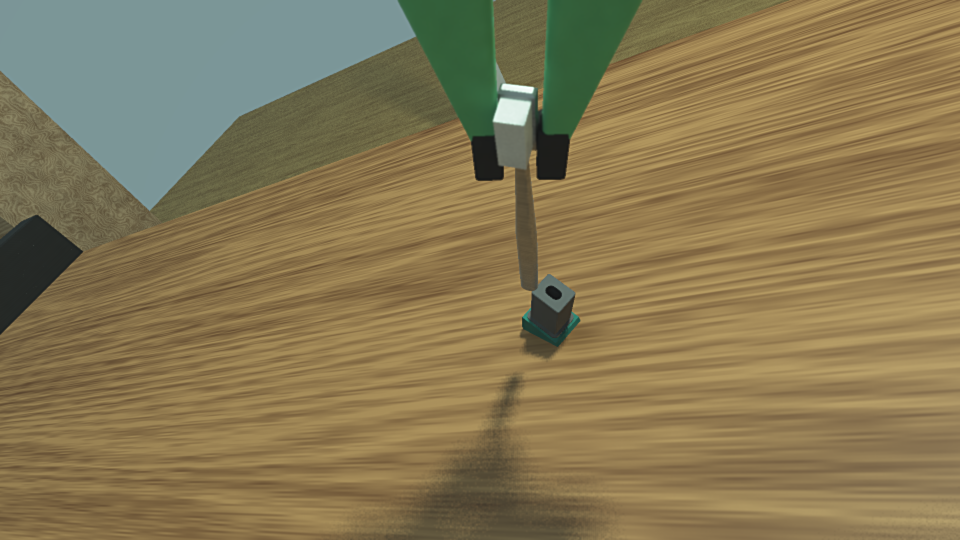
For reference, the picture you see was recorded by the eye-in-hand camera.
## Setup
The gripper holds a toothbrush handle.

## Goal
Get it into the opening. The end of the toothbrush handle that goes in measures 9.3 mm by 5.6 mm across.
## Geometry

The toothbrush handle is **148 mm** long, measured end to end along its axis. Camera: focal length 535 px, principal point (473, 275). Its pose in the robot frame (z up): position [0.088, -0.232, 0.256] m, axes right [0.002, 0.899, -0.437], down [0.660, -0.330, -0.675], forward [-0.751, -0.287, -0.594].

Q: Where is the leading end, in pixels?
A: (529, 287)
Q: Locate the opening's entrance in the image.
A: (553, 292)
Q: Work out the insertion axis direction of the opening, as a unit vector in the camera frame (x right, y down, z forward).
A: [0.08, 0.45, 0.89]
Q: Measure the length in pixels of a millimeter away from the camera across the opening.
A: 1.6
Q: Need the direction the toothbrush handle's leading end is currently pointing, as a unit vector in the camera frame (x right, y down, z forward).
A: [0.12, 0.40, 0.91]
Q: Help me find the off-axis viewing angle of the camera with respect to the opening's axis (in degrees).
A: 25°
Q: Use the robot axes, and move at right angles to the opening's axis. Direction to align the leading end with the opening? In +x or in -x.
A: -x
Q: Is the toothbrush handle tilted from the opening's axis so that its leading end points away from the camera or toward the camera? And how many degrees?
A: away, 3°
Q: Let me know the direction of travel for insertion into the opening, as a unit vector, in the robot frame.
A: [-0.38, -0.33, -0.86]
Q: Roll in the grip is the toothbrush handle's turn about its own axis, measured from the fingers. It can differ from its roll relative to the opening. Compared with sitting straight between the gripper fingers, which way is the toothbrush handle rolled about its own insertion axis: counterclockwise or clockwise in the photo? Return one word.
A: clockwise
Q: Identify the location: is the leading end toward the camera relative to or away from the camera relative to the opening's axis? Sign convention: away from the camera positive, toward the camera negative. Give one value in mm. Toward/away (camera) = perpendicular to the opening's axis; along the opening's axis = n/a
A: -10.3
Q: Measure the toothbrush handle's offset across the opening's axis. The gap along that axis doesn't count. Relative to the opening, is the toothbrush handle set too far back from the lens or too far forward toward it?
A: Too far forward toward the lens, 10.3 mm.
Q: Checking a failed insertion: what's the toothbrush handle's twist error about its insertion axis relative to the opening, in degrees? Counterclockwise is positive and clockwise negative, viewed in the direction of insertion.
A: 27°
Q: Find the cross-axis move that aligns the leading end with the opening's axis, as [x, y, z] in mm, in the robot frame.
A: [-7.3, 15.1, -2.6]
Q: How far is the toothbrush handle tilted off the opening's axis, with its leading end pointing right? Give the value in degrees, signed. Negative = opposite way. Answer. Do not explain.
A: 2
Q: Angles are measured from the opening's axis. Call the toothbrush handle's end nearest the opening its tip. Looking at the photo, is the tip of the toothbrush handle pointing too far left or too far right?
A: It's pointing too far right.
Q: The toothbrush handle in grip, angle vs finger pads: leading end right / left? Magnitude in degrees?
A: right, 2°
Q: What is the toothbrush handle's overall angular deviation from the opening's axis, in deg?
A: 4°
